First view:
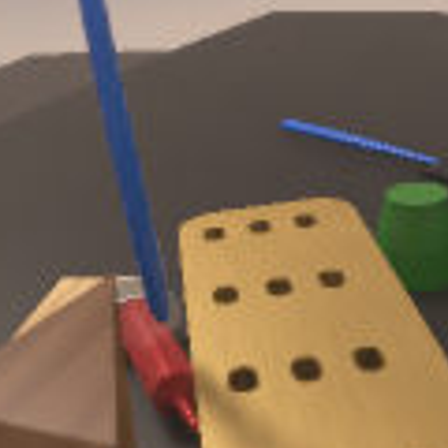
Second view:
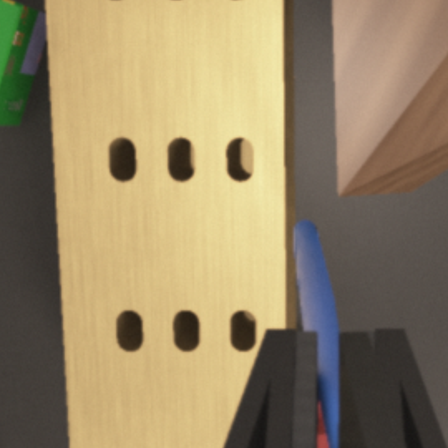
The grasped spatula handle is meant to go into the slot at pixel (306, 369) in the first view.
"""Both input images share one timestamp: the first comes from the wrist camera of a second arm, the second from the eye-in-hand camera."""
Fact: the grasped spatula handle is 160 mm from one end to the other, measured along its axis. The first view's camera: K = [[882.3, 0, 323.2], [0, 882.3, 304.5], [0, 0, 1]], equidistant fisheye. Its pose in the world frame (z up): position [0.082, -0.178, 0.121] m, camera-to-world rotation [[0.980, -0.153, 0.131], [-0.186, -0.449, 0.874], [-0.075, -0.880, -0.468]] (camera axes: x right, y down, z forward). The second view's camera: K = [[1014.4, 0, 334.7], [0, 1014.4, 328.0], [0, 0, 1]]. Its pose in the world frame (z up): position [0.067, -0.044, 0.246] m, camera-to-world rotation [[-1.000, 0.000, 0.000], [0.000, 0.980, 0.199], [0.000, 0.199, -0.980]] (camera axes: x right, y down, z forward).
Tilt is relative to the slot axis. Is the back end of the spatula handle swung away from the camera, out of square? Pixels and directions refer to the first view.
Yes
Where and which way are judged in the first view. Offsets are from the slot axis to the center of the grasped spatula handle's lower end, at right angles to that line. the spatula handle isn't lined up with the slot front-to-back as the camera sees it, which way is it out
back, away from the camera
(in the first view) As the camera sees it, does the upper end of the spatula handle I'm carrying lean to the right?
No
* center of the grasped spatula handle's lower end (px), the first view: (163, 317)
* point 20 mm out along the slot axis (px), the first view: (297, 274)
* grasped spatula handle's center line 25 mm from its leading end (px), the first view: (134, 199)
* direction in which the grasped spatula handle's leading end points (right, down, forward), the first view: [0.15, 0.90, 0.40]
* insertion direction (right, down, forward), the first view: [0.07, 0.88, 0.47]
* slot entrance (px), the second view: (181, 159)
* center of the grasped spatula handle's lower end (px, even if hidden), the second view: (304, 236)
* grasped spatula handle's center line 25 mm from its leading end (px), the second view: (309, 262)
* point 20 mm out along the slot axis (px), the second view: (165, 163)
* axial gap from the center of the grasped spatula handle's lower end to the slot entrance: 7.7 mm
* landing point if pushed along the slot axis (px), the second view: (305, 232)
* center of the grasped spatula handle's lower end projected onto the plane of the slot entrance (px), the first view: (169, 351)
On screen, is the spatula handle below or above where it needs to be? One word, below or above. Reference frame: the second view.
below
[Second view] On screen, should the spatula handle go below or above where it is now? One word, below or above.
above
